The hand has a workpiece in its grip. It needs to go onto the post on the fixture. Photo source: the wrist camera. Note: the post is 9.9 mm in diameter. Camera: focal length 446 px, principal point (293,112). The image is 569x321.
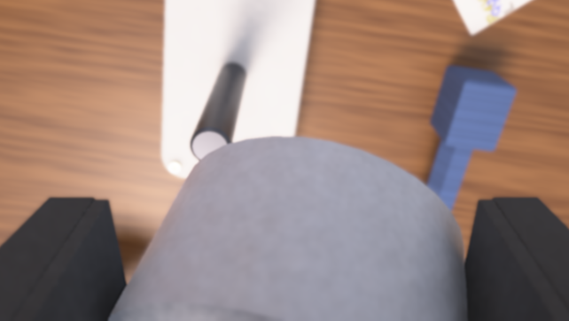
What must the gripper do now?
Tilt the workpiece's back end 12 degrees right and 21 degrees closer to the camera, pivoting on its leading end. Shift the workpiece 18.6 mm left and 16.5 mm farther from the camera. Then push it straight on.
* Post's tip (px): (209,147)
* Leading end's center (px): (314,235)
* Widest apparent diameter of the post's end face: 35 px
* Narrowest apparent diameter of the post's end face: 30 px
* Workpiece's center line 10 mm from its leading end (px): (295,315)
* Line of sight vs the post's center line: 29 degrees
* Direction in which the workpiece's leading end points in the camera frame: [0.24, -0.65, 0.72]
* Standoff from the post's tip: 49.9 mm
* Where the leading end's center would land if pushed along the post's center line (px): (299,93)
